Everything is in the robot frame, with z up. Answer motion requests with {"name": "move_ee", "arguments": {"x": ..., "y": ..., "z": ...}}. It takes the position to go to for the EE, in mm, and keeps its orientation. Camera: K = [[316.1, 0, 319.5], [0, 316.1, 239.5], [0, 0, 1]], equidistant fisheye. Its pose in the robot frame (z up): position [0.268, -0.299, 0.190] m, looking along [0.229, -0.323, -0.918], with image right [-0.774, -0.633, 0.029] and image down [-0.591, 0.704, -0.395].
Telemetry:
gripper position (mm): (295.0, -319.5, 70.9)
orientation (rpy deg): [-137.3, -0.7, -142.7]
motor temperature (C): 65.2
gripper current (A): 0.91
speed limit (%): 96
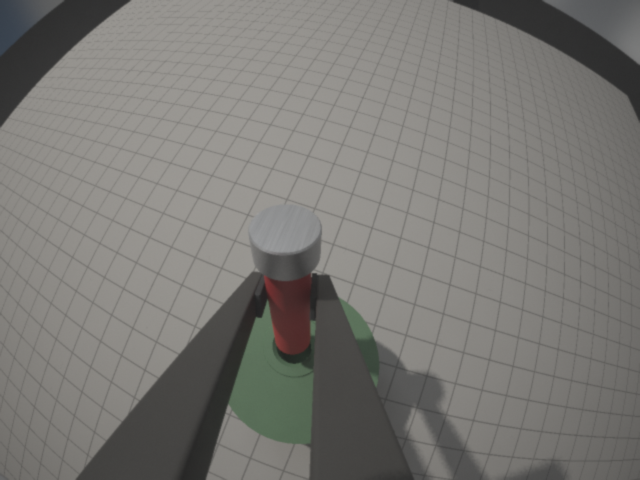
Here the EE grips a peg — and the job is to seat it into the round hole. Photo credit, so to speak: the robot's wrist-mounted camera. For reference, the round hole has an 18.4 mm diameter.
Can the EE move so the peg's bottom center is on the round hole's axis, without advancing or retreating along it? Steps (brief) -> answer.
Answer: Now at (295.0, -319.5, 70.9)
Move by (-1.2, 1.6, 0.0)
x: 295.0 - 1.2 = 293.8
y: -319.5 + 1.6 = -317.9
z: 70.9 + 0.0 = 70.9
Final answer: {"name": "move_ee", "arguments": {"x": 293.8, "y": -317.9, "z": 70.9}}
